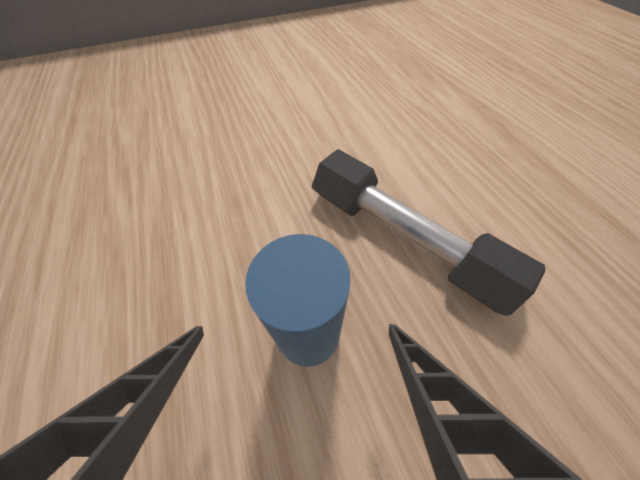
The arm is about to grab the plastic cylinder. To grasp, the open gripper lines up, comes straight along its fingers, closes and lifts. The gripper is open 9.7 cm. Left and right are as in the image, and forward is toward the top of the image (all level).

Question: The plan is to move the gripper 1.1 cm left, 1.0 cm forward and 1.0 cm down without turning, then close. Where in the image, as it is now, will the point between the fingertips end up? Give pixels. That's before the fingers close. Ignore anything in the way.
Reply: [279, 316]

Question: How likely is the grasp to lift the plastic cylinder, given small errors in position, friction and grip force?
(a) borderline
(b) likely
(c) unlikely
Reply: a

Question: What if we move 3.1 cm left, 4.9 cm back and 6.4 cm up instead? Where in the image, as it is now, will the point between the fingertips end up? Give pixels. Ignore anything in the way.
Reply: [126, 475]

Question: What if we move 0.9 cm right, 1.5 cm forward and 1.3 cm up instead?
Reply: [312, 292]

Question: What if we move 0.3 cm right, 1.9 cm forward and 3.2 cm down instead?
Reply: [305, 313]

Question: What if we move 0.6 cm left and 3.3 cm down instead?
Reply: [291, 343]

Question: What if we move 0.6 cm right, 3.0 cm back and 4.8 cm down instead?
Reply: [310, 400]

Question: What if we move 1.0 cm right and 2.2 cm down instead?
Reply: [315, 339]

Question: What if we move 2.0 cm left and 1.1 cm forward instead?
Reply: [259, 309]

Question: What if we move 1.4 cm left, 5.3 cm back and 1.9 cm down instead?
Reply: [264, 452]
